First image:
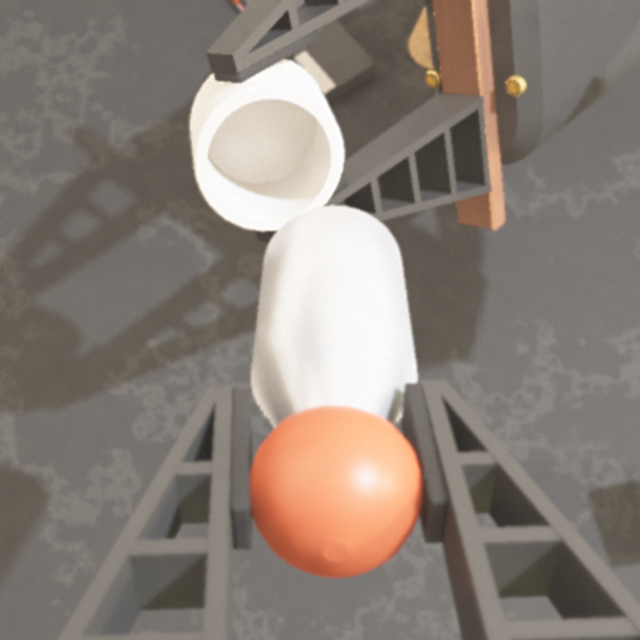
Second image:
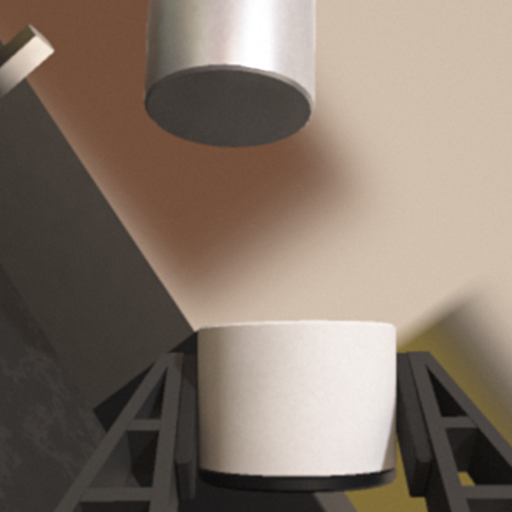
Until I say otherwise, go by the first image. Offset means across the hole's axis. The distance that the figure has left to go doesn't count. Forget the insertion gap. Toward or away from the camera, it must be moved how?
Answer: Toward the camera
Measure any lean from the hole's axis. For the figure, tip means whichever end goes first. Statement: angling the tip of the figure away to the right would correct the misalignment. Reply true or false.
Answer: false
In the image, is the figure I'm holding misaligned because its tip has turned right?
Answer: Yes
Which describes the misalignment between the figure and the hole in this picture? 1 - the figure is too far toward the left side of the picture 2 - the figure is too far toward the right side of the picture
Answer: 2
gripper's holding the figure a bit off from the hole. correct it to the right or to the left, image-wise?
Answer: to the left
